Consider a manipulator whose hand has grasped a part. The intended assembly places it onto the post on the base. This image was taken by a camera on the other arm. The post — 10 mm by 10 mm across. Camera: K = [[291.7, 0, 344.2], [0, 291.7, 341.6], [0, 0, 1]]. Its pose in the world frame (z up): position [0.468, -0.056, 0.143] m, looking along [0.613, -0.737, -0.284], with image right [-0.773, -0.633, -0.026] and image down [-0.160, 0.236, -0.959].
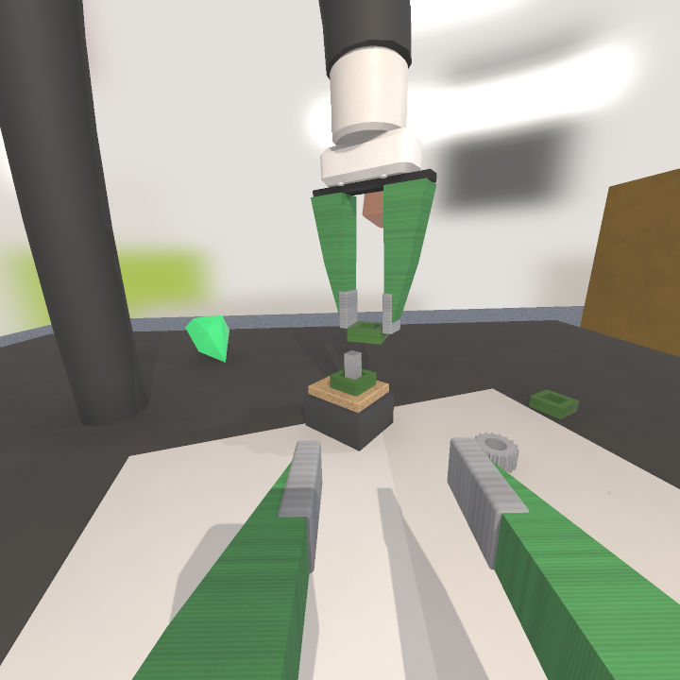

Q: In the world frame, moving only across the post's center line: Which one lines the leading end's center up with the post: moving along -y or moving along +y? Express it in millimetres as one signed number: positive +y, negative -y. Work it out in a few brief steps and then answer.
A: Move right ≈ -13.0 mm, along [-0.80, -0.59, 0.00]
Move to the far side ≈ -9.8 mm, along [0.59, -0.80, 0.00]
y: -13.0 × -0.59 + -9.8 × -0.8 = 15.5 mm
So: +15.5

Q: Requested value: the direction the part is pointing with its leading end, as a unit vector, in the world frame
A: [0.02, 0.00, -1.00]

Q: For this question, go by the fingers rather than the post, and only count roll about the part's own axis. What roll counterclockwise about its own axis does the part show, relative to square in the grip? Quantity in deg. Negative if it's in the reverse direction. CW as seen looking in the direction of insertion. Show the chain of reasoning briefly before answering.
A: Across its leading end, its midline runs from (352, 336) to (385, 339)
Square in the fingers, that would run from (353, 335) to (383, 340)
So it's rolled about 12° counterclockwise
So: +12

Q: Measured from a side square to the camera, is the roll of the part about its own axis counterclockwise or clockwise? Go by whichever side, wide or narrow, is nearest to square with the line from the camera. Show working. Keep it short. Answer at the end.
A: Across its leading end, its midline runs from (352, 336) to (385, 339)
Square to the camera, that would run from (351, 338) to (385, 338)
So it's rolled about 16° clockwise
So: Clockwise

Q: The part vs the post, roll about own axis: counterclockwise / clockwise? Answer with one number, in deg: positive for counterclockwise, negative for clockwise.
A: +18

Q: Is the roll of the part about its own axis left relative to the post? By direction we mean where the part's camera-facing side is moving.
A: No

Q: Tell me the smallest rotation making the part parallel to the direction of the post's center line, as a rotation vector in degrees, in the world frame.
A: [0, 1, 0]

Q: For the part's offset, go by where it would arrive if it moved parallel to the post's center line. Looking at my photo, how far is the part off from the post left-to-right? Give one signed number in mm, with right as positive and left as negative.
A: +13.0 mm

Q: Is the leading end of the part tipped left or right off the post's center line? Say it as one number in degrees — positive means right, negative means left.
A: -1

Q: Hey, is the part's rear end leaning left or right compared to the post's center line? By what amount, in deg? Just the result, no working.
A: Right, 1°

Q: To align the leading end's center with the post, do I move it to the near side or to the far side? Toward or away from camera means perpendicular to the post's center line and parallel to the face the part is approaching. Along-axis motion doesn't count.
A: Near side
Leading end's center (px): (368, 338)
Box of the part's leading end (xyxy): [346, 332, 389, 344]
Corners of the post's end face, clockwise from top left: (344, 353), (351, 350), (361, 352), (353, 355)
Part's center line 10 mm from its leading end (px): (368, 326)
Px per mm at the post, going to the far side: 0.4
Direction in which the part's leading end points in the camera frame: [0.01, 0.96, 0.29]
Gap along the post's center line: 9.5 mm
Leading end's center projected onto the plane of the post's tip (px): (368, 349)
